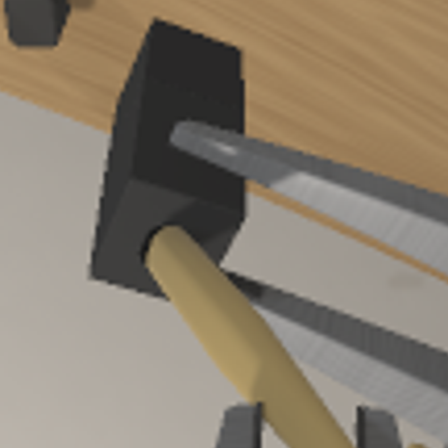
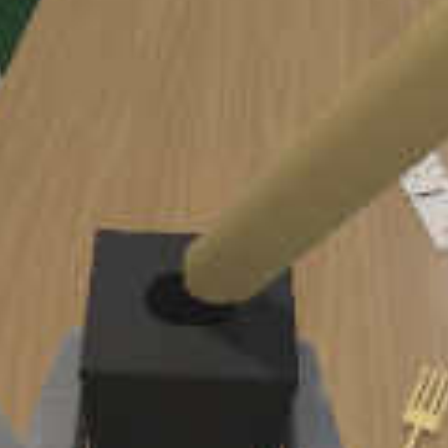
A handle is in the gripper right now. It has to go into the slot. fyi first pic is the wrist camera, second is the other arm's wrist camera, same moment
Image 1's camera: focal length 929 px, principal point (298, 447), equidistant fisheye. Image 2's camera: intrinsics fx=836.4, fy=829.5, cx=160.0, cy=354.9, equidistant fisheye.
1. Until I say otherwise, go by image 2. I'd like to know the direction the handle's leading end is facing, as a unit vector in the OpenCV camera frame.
[-0.43, 0.37, 0.82]
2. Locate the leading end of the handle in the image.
(205, 285)
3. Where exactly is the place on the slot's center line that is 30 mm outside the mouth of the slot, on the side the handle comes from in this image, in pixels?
(205, 102)
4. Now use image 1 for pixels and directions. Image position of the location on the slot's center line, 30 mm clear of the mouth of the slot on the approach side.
(157, 367)
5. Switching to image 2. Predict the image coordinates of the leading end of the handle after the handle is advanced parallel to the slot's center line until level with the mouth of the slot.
(205, 293)
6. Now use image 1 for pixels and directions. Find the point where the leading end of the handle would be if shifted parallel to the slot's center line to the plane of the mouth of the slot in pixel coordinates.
(163, 240)
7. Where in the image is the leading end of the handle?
(162, 245)
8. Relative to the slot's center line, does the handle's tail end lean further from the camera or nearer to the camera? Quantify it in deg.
22 degrees nearer
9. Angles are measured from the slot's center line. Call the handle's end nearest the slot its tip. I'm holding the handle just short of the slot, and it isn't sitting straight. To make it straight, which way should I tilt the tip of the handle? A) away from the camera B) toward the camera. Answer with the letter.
B
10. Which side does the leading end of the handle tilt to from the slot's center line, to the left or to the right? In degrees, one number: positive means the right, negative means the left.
-15
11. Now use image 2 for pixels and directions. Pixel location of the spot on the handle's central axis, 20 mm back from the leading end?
(299, 201)
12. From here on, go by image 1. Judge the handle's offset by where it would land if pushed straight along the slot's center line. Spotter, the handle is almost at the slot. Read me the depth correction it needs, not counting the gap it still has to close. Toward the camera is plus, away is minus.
-2 mm
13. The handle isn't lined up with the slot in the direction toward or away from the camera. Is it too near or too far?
Too near
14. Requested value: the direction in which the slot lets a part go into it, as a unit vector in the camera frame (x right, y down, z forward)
[-0.06, -0.79, 0.61]
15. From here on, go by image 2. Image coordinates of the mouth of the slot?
(191, 298)
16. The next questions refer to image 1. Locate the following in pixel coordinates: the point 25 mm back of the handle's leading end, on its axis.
(201, 293)
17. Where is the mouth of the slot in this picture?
(165, 248)
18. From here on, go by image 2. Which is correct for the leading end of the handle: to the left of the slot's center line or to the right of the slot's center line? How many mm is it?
2 mm right
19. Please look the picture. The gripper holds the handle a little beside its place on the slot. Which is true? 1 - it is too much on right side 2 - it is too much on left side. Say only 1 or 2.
1
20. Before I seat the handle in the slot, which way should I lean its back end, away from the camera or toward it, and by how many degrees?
Away from the camera, by 8 degrees.
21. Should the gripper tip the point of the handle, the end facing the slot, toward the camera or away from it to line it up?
Toward the camera
